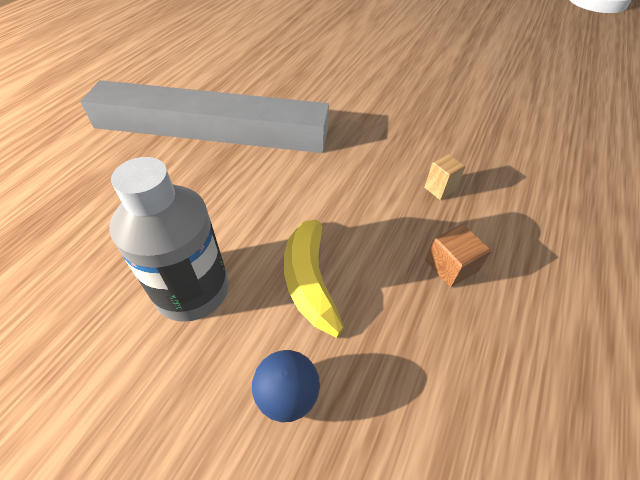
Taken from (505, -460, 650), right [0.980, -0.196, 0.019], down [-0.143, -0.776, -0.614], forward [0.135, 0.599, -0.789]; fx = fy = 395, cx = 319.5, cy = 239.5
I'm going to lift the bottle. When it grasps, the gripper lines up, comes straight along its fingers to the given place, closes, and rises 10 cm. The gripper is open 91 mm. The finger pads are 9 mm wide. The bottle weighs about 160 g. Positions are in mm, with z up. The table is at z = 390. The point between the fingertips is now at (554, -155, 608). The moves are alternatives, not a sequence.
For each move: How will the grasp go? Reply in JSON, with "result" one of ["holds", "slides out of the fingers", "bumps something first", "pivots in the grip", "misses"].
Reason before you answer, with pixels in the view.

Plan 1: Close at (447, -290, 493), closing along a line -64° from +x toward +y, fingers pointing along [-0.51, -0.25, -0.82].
Open fingertips: (120, 147) and (188, 242)
Their height above the table: 103 mm
Way in: clear.
The fingers overlap it by 16 mm from their tips.
Width at the pads: 27 mm
Once gripped, the pads press on it head-on.
Weight: about 160 g
Center of mass: (173, 250)
The pads can hold that.
Answer: {"result": "holds"}

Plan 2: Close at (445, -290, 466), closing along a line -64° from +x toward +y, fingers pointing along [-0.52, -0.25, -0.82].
Open fingertips: (133, 181) and (196, 273)
Their height above the table: 76 mm
Way in: clear.
The fingers overlap it by 30 mm from their tips.
Width at the pads: 55 mm
Once gripped, the pads press on it head-on.
Weight: about 160 g
Center of mass: (173, 250)
The pads can hold that.
Answer: {"result": "holds"}
